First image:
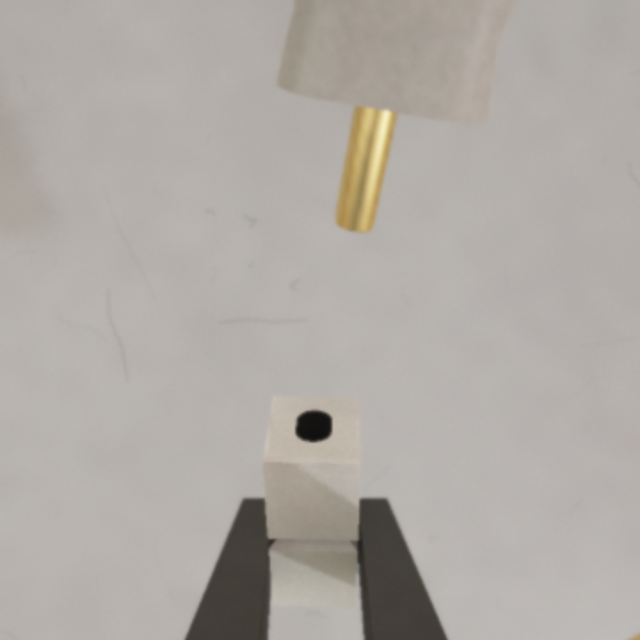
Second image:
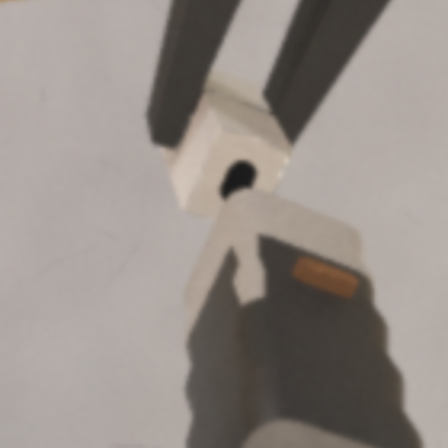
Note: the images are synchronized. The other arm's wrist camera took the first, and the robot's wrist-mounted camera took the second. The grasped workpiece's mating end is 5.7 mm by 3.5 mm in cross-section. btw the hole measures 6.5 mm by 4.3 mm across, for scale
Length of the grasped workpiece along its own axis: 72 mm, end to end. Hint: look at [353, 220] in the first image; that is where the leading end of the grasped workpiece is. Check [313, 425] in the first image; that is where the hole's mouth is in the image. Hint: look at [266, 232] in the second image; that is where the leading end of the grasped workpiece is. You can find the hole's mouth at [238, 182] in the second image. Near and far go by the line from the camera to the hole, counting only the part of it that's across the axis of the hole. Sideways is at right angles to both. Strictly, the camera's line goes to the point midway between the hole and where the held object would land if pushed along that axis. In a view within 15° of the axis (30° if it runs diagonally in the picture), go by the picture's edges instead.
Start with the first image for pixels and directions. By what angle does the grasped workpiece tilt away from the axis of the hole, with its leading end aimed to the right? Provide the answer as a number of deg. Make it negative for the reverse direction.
-10
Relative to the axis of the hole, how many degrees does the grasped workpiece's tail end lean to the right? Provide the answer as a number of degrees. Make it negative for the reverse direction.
10
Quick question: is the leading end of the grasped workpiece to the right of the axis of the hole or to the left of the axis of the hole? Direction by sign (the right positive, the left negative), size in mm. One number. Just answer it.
3.9
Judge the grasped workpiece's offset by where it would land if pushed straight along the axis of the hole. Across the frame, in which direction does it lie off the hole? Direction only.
right
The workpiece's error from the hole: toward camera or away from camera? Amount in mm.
Toward camera, 4.9 mm.
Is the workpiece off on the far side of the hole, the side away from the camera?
No
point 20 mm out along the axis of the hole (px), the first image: [311, 261]
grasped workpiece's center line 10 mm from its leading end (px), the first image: [377, 99]
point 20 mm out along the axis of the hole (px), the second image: [270, 253]
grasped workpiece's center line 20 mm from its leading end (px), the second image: [278, 313]
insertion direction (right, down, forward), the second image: [-0.24, -0.57, 0.78]
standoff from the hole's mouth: 25.8 mm
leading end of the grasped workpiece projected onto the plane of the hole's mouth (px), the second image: [224, 140]
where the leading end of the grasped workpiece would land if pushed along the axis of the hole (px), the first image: [348, 451]
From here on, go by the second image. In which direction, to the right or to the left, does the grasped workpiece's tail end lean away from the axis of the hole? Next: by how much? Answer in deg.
6 degrees left
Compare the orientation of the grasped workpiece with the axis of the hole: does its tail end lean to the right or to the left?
left
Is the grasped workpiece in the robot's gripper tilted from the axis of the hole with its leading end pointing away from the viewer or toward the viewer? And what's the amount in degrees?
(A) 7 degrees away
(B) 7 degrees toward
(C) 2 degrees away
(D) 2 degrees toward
A
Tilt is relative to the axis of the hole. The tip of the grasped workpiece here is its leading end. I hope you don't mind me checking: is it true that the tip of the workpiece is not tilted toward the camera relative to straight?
Yes
